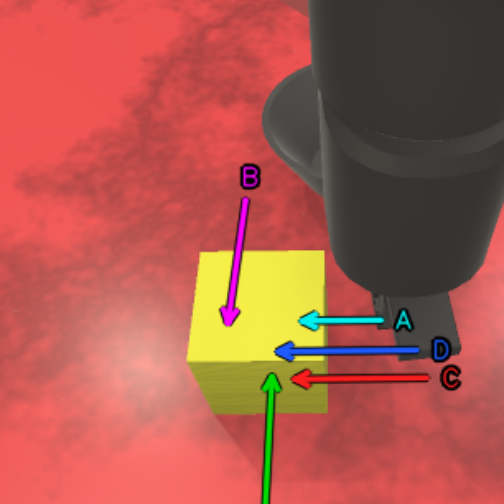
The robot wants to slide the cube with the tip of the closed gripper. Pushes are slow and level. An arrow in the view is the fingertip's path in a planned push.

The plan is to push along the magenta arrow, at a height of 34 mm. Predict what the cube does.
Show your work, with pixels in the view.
The push goes from [245, 199] to [228, 322].
In the view, it goes mostly down.
The center of mass is at [266, 335]. Projected to the push's height, it's at [264, 326].
The push's line passes left of the center of mass.
Pushing down, left of the center of mass, turns it counterclockwise.
Answer: It slides, and turns counterclockwise by about 35° (seen from above).
